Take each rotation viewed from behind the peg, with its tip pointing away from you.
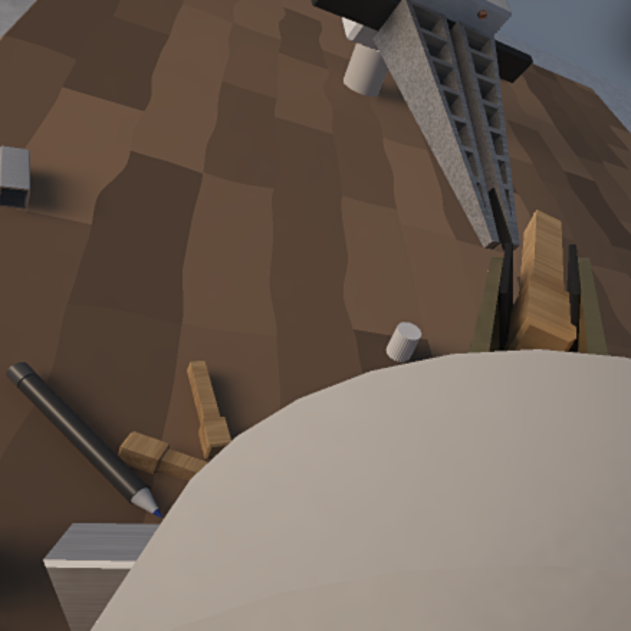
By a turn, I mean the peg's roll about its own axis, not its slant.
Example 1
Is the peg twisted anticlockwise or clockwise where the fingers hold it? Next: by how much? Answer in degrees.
26 deg clockwise
